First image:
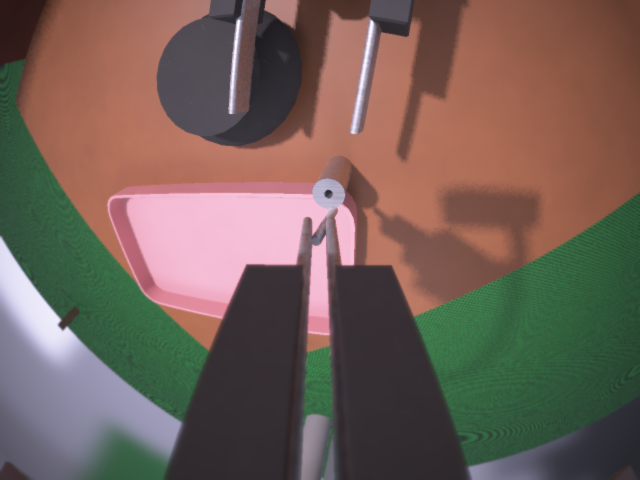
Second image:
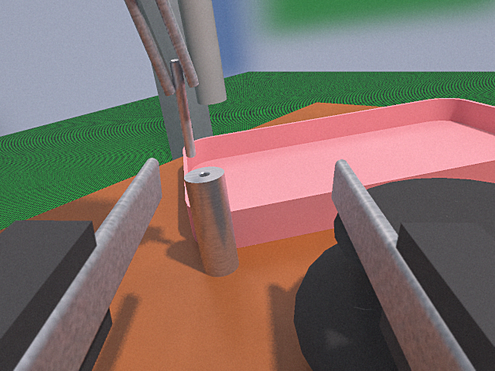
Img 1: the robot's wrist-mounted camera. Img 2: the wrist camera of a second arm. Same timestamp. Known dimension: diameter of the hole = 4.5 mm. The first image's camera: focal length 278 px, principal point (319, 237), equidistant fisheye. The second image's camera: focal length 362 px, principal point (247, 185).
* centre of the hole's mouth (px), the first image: (328, 194)
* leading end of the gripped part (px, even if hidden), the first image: (334, 210)
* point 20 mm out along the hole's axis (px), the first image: (321, 210)
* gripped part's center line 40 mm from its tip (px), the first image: (315, 241)
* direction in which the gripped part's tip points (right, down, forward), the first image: [0.22, -0.38, 0.90]
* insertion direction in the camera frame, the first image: [0.19, -0.51, 0.84]
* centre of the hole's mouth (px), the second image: (204, 174)
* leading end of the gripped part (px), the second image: (191, 156)
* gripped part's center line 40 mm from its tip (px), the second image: (175, 60)
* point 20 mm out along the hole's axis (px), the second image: (195, 128)
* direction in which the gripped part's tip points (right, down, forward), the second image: [0.07, 0.84, 0.54]
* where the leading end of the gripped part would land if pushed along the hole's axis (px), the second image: (194, 171)
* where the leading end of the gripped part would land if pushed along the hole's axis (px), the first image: (336, 204)
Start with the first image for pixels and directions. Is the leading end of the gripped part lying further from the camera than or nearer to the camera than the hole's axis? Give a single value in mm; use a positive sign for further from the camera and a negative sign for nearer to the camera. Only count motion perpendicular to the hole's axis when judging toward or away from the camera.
4
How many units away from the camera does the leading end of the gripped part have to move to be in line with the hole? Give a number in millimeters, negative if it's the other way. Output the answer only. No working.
-4
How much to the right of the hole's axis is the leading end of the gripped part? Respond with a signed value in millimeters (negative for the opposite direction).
6
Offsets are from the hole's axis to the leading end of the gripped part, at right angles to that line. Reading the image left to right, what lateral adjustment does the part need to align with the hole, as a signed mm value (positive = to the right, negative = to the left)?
-6 mm
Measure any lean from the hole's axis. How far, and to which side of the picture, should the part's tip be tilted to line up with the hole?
4° to the left
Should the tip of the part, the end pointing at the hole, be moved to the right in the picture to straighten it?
No
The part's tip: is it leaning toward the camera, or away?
away
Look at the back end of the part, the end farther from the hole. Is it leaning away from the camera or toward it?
Toward it
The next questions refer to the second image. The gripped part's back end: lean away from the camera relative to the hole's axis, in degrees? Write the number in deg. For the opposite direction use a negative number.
-8
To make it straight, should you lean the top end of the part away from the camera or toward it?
away
